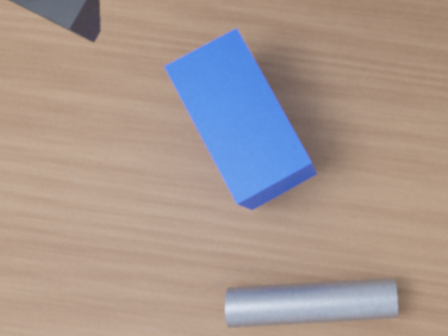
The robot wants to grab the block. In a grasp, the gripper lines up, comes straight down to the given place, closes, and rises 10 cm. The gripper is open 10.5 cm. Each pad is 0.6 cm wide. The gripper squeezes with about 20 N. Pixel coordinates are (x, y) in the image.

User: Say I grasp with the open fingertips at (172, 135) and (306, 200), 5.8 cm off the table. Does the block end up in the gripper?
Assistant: No.
